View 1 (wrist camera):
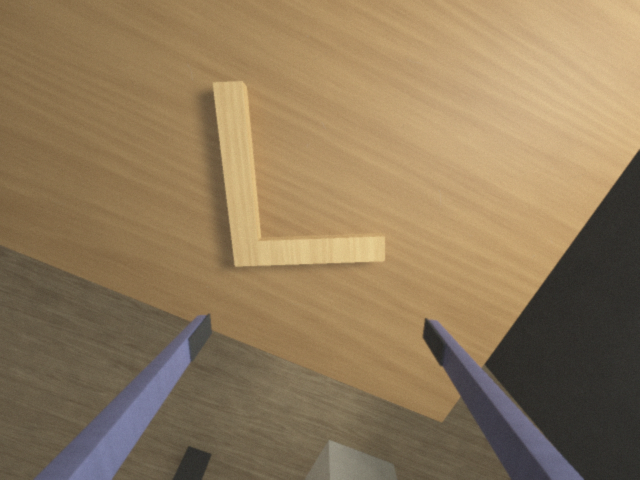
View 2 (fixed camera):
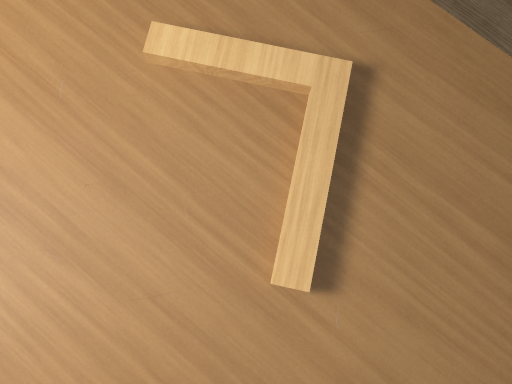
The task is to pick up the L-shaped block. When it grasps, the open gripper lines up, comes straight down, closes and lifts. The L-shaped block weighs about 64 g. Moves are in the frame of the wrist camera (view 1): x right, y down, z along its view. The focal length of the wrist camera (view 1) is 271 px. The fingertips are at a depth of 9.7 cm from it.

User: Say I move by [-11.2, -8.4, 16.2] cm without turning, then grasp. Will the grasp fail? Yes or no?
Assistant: Yes

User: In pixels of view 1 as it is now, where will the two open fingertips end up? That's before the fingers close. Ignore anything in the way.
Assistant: [161, 183] and [241, 185]
